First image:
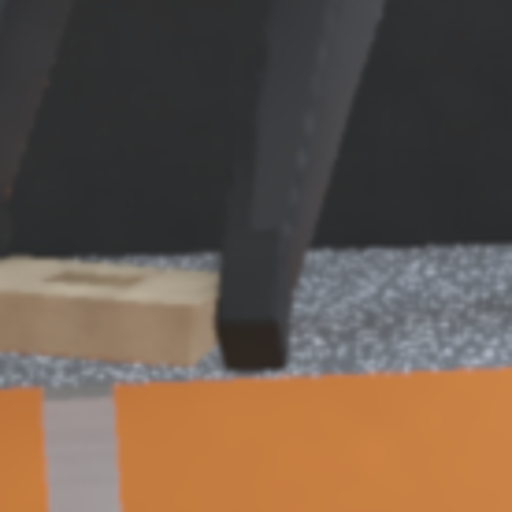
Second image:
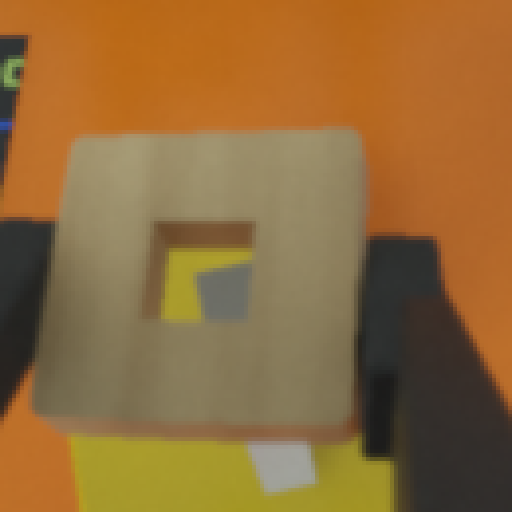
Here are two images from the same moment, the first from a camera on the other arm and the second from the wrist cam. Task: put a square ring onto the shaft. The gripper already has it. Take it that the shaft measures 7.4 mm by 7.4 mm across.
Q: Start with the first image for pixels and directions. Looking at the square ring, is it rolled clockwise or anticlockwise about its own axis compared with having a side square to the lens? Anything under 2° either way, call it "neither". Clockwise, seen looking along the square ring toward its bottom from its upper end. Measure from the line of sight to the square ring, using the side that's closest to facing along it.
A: clockwise

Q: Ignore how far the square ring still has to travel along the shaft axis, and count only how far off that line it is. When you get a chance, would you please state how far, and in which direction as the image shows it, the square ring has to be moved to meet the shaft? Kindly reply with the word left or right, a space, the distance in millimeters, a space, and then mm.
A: left 2.0 mm

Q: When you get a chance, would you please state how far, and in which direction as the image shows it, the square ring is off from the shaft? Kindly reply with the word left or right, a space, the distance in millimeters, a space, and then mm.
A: right 2.0 mm

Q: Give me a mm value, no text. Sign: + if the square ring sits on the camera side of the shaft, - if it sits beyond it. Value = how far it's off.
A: -1.8

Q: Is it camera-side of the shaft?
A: No.

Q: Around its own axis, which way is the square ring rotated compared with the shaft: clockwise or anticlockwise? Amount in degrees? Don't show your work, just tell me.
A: clockwise, 15.7°
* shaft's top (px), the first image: [77, 392]
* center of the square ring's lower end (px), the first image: [93, 336]
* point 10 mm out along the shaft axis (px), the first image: [72, 298]
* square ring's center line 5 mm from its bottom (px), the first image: [94, 289]
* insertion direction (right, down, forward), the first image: [0.04, 0.98, 0.20]
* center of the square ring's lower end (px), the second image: [214, 296]
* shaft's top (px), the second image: [238, 299]
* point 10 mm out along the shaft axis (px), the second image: [225, 254]
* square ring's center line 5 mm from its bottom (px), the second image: [201, 274]
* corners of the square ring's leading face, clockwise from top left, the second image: [92, 167], [369, 160], [359, 445], [51, 434]
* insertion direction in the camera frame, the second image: [0.07, 0.58, 0.81]
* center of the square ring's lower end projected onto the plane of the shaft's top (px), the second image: [221, 320]
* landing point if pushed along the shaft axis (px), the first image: [96, 387]
